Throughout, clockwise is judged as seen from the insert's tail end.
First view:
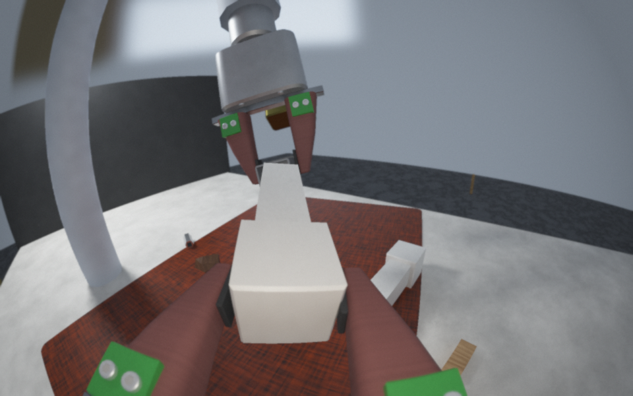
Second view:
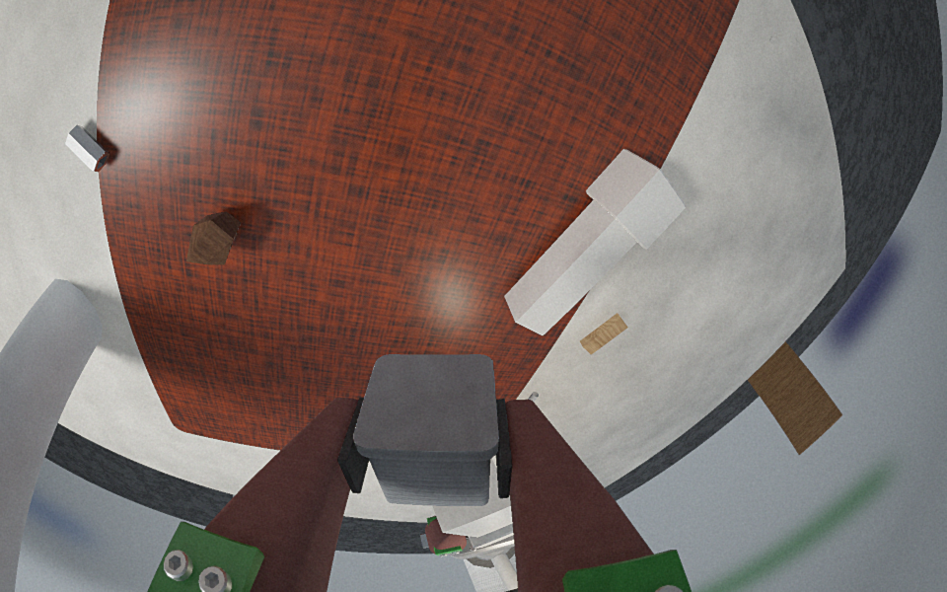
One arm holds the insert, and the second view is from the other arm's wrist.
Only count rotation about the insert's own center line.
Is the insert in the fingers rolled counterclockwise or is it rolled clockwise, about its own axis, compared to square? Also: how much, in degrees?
7° clockwise
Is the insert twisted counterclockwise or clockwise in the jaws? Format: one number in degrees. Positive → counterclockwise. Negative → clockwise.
-7
